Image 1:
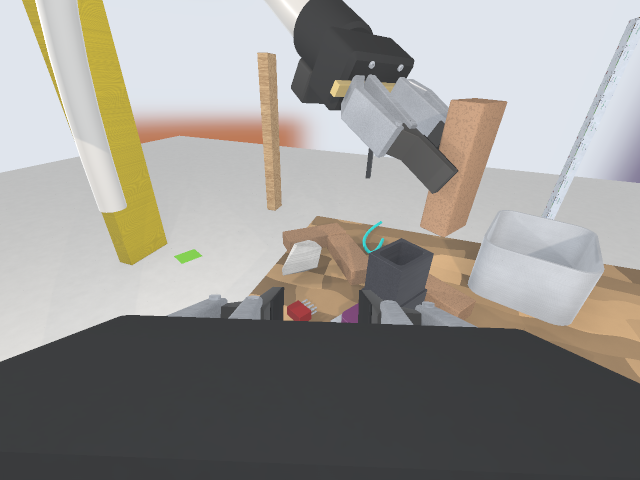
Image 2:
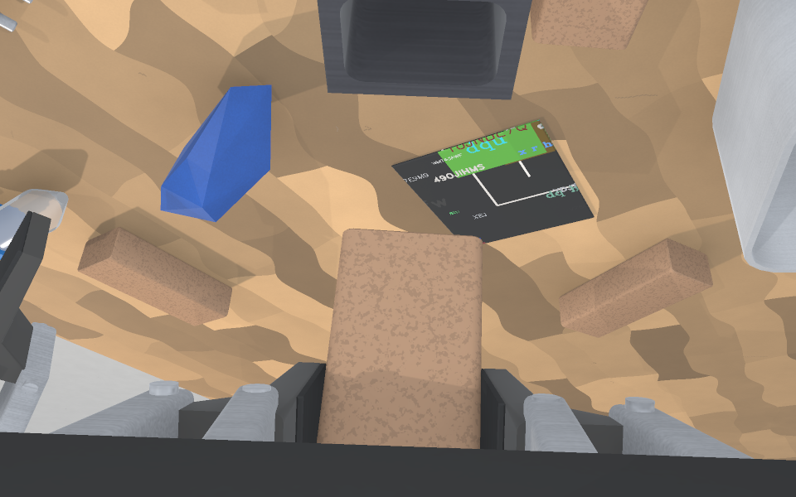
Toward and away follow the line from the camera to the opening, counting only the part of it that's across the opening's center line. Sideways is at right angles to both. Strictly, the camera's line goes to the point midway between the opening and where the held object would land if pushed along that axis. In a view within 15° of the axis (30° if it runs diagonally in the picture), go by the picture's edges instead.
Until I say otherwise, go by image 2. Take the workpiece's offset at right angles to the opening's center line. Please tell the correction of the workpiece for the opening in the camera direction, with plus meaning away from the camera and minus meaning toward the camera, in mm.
-30.5 mm

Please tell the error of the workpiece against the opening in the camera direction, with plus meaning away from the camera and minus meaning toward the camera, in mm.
+30.5 mm

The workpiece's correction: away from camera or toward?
Toward the camera.

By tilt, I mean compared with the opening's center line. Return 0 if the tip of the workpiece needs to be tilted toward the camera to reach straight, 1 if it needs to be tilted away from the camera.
1
